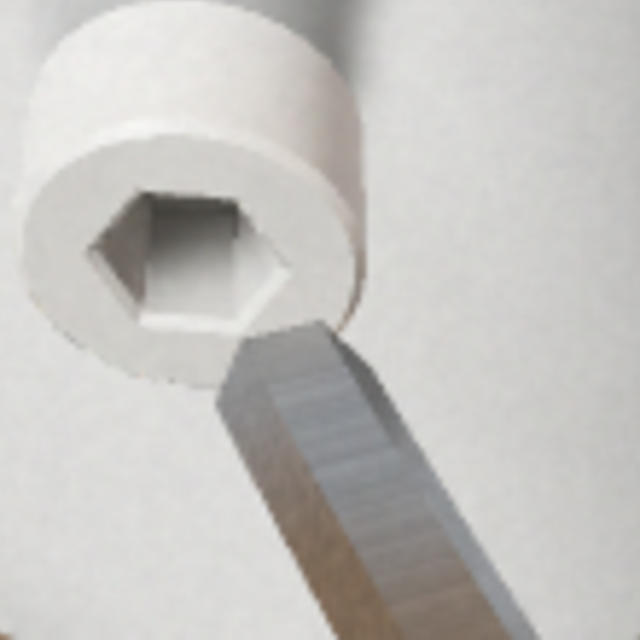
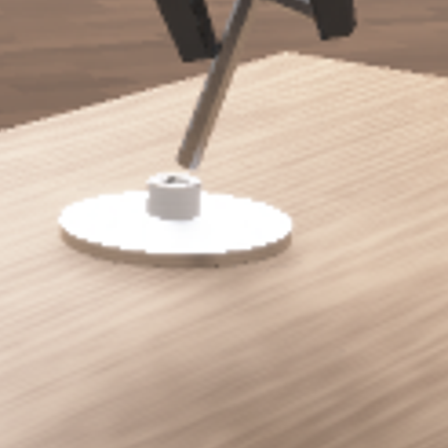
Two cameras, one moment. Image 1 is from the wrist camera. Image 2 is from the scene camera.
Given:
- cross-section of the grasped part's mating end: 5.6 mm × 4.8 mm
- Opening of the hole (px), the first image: [188, 263]
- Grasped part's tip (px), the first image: [289, 379]
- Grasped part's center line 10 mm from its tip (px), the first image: [385, 550]
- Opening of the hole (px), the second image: [174, 180]
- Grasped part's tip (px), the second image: [186, 166]
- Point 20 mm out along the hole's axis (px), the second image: [177, 92]
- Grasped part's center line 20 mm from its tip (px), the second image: [217, 83]
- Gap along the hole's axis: 4.0 mm
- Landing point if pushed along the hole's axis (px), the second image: [185, 183]
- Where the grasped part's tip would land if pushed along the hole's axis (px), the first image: [290, 306]

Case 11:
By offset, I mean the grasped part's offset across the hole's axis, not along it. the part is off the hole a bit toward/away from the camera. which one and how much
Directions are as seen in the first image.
away, 1.6 mm

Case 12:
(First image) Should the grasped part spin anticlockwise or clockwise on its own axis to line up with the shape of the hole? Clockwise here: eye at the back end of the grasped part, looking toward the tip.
Clockwise

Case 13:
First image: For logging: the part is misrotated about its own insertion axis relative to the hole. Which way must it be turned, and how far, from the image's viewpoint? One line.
clockwise 9.8 degrees

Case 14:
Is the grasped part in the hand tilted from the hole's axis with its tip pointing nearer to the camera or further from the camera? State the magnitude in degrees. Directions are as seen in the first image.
7.1° further

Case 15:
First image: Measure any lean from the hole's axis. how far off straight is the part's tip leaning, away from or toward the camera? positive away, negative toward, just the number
+7.1°

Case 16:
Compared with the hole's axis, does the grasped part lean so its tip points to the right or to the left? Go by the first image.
Left

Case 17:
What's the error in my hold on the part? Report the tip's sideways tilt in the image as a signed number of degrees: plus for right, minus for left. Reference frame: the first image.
-17.1°

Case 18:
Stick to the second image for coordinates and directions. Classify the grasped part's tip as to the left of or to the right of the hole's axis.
Right

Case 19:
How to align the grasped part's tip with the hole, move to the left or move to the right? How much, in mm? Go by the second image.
2.4 mm left

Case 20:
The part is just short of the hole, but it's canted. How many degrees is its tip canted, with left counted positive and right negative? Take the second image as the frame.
+18.4°

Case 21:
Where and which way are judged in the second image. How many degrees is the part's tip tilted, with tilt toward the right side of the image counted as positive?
-18.4°

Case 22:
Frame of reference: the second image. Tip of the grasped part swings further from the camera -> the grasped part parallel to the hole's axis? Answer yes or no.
No
